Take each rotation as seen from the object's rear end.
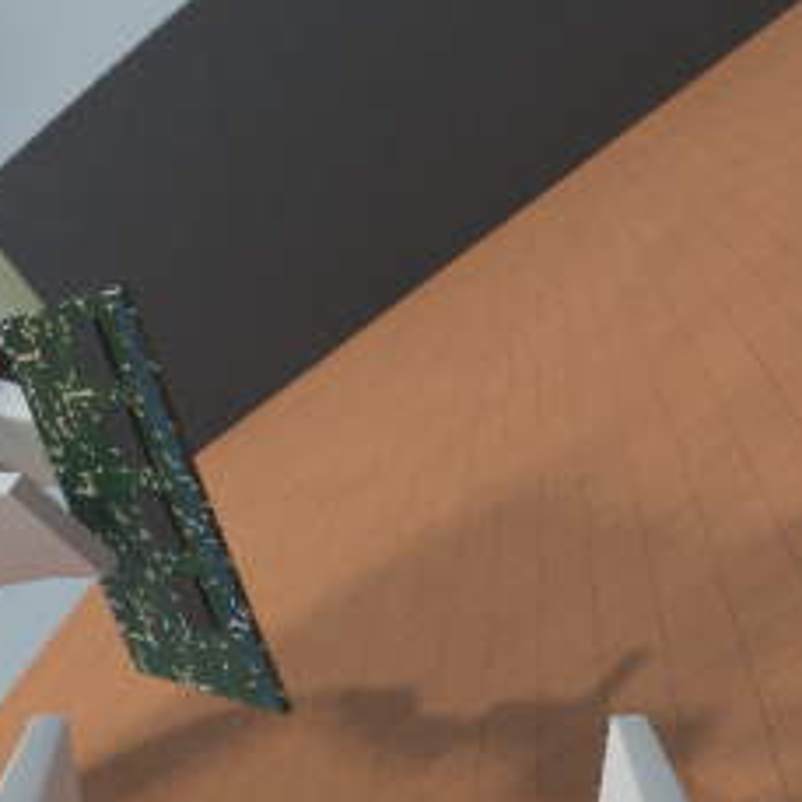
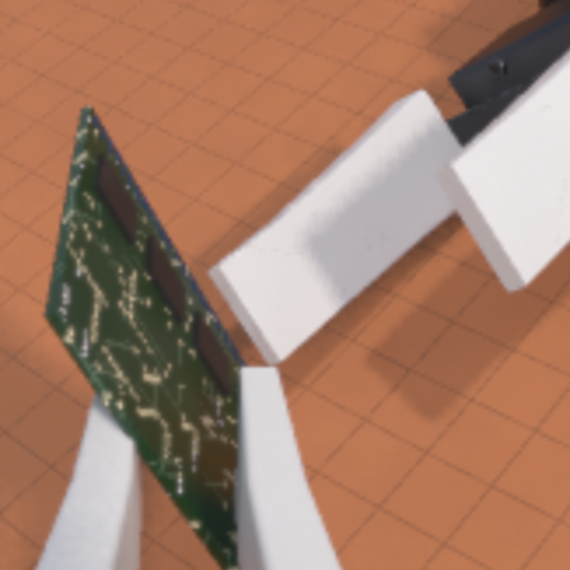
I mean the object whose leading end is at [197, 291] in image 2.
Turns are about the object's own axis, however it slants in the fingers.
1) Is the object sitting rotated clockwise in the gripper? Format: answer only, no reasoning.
No
